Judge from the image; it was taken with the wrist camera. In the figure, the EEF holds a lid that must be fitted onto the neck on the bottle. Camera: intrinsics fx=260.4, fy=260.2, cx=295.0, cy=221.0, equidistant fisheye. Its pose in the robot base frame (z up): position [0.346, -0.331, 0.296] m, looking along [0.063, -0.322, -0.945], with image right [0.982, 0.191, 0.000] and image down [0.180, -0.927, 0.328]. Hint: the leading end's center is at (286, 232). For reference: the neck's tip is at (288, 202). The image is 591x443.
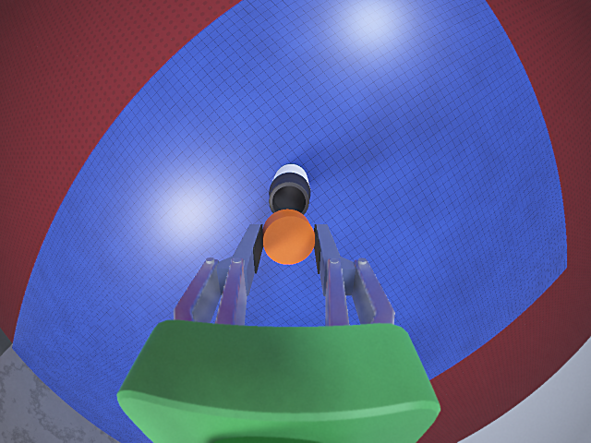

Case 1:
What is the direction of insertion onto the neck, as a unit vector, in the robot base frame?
[0.00, 0.00, -1.00]

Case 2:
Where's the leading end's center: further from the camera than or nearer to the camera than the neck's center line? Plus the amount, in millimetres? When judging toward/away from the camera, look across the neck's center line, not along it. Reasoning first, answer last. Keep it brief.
Leading end at (286, 232), neck at (288, 202)
Gap along the axis ≈ 9.2 mm
Pushed straight on, it lands at (287, 228)
Its miss has a component of 26.0 px further from the camera
Scale that way ≈ 1.22 px/mm
Offset = 26.0 / 1.22 = 21.3 mm
So: 21.3 mm further

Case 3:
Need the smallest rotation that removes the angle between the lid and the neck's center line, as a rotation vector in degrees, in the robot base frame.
[2, -8, 0]

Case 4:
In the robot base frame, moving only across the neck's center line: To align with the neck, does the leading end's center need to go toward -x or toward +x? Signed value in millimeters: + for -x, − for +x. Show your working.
Move to the right ≈ -0.4 mm, along [1.00, 0.10, 0.00]
Move further from the camera ≈ -21.3 mm, along [0.10, -1.00, 0.00]
x: -0.4 × 1.0 + -21.3 × 0.1 = -2.5 mm
So: 2.5

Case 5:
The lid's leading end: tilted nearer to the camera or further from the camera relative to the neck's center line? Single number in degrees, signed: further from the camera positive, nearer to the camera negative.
1

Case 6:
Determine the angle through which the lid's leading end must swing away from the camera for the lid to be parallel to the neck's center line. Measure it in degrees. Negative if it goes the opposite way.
-1

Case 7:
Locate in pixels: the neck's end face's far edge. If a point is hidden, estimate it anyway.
(287, 220)

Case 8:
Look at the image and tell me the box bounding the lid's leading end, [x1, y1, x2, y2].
[262, 209, 310, 254]

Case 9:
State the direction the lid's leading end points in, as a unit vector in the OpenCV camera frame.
[-0.14, -0.32, 0.94]

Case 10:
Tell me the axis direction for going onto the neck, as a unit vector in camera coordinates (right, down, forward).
[0.00, -0.33, 0.94]

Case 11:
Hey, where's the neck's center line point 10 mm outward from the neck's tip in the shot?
(288, 205)

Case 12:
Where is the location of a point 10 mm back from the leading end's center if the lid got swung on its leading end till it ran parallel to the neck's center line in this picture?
(286, 237)
